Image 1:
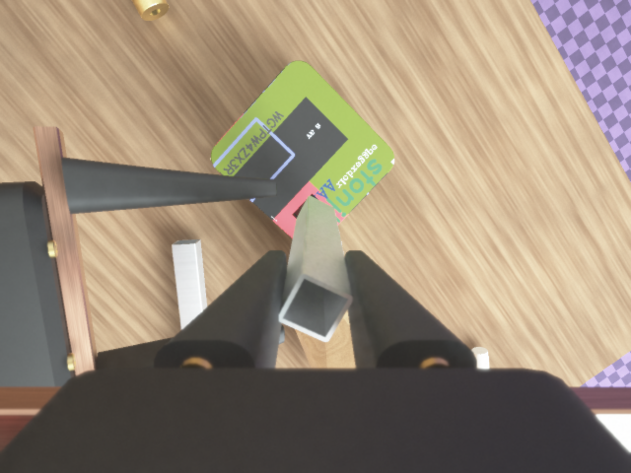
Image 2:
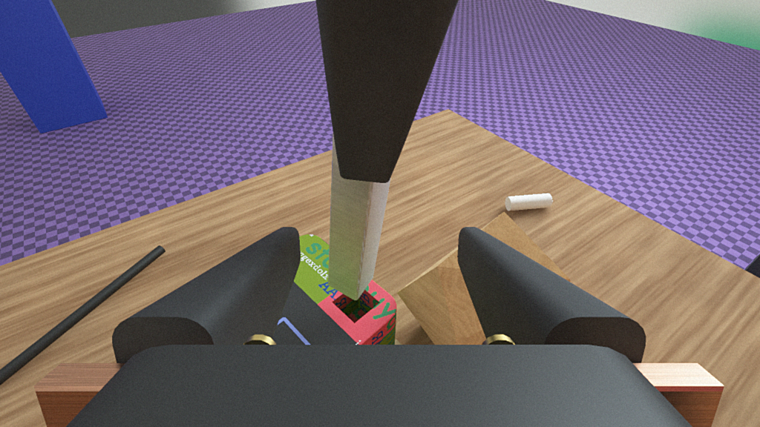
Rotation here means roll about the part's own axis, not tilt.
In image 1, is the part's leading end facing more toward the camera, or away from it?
Away
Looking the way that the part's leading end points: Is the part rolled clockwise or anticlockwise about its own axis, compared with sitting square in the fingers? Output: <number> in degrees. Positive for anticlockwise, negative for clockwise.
-27
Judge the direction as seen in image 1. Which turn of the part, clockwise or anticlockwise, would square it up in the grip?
Anticlockwise
